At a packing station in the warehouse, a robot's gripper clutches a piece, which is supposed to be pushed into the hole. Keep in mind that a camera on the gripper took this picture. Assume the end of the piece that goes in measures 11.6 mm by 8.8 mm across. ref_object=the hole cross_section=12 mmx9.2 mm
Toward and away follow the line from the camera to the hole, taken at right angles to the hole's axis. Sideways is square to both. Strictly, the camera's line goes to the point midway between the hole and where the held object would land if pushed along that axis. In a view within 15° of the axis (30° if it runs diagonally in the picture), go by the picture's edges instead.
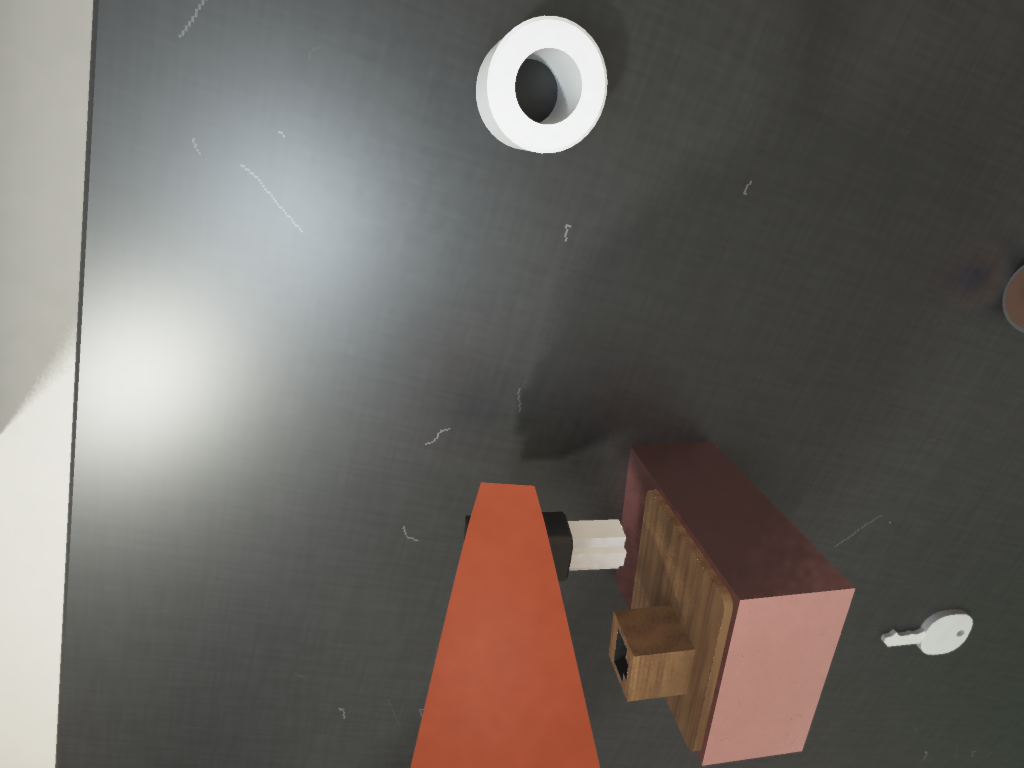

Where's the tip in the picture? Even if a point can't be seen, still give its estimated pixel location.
(619, 543)
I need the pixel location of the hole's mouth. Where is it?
(620, 655)
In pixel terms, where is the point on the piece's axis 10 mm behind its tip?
(583, 545)
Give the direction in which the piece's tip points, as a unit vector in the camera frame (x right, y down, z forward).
[0.99, 0.00, 0.14]
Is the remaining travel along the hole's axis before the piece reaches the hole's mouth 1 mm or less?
yes
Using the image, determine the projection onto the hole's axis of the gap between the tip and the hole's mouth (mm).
0.4
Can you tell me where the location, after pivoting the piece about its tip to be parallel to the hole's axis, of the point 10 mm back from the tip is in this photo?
(583, 546)
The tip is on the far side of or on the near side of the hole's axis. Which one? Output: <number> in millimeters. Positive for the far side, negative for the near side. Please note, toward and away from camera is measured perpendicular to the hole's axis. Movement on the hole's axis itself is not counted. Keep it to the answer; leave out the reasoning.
-15.8
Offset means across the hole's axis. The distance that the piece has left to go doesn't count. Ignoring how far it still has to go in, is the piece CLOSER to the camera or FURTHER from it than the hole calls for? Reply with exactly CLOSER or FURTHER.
CLOSER
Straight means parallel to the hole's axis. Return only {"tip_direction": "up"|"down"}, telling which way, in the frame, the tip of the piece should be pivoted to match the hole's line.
{"tip_direction": "up"}
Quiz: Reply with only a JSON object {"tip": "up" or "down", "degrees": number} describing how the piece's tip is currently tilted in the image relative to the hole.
{"tip": "down", "degrees": 2}
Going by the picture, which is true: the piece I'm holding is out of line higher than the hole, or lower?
higher
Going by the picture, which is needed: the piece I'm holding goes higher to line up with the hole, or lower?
lower
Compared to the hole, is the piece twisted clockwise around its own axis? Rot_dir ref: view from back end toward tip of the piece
yes
